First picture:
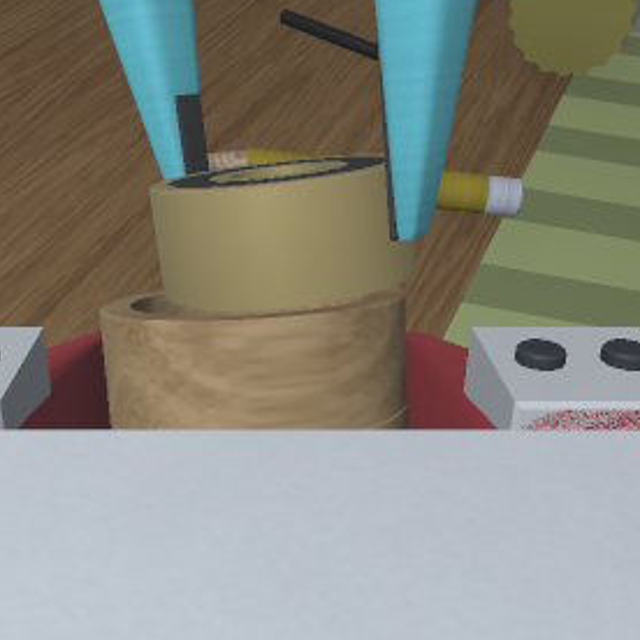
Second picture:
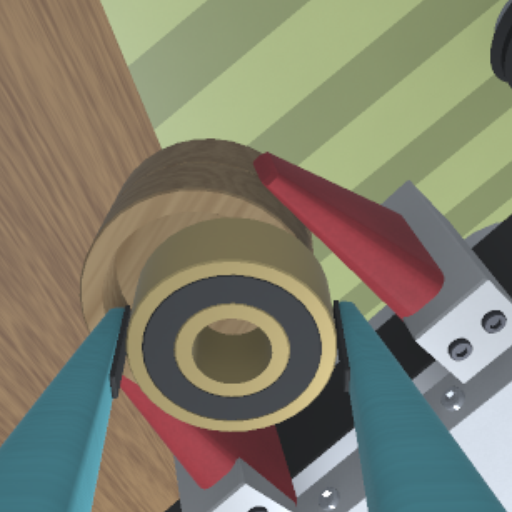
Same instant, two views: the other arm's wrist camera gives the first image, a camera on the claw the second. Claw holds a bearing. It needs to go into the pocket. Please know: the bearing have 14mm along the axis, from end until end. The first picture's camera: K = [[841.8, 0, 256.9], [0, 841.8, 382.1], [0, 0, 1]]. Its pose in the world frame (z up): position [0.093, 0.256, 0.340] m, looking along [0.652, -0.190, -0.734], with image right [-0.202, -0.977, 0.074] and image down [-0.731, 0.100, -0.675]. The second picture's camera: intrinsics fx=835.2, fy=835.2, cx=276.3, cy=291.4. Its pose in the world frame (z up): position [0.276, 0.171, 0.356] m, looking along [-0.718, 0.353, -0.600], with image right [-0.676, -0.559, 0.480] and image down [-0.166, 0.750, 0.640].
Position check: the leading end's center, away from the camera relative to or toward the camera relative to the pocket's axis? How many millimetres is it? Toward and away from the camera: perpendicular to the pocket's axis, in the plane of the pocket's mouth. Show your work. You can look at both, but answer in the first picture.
The first picture: leading end at [289, 277], pocket at [252, 297]
The second picture: leading end at [233, 304], pocket at [198, 302]
Let g be the gap along the axis, d the offset away from the first picture's camera, and s the offset to the right in the first picture
s ≈ 5.2 mm
In the first picture it looks 2.3 mm out along the axis: 0.99 g + 0.12 d = 2.3
In the second picture it looks 5.9 mm across the axis (right is positive): -0.82 d + 0.57 s = 5.9
Solving: g = 2.8 mm, d = -3.6 mm
Answer: Toward, 3.6 mm
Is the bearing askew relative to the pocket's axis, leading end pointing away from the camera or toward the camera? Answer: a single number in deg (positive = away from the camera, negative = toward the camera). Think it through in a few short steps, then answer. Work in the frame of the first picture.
If it were straight, the bearing would be seen about 84° from end-on
It's seen about 78° from end-on
Its back end leans 84 - 78 = 6° toward the camera, so its leading end points away from the camera
Answer: +6
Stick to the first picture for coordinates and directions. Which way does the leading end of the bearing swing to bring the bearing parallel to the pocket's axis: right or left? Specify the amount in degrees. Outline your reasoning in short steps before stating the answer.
Leading end at [289, 277]
10 mm back along its center line: [281, 202]
If it were straight, that would be at [285, 202]
The difference has a component of 4.3 px left
At about 7.61 px/mm, that's 4.3 / 7.61 = 0.6 mm
Its back end leans asin(0.6 / 10) = 3° that way, so its leading end points right
Answer: Left, 3°
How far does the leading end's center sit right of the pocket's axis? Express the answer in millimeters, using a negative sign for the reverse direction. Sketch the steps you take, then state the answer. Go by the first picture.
Leading end at [289, 277], pocket at [252, 297]
Gap along the axis ≈ 2.8 mm
Pushed straight in, it lands at [290, 298]
Its miss has a component of 37.6 px right
Scale that way ≈ 7.27 px/mm
Offset = 37.6 / 7.27 = 5.2 mm
Answer: +5.2
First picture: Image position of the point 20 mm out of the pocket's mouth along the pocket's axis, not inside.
[243, 148]
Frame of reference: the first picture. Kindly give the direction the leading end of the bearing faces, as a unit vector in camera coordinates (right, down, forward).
[0.11, 0.94, 0.32]
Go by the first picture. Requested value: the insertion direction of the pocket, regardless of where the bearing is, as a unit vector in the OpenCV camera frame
[0.06, 0.97, 0.22]
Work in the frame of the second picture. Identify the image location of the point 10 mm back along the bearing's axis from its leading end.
[232, 337]
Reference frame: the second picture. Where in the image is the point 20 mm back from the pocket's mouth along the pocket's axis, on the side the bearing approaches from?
[188, 358]
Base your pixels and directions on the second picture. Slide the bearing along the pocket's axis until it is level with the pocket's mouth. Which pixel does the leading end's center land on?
[234, 297]
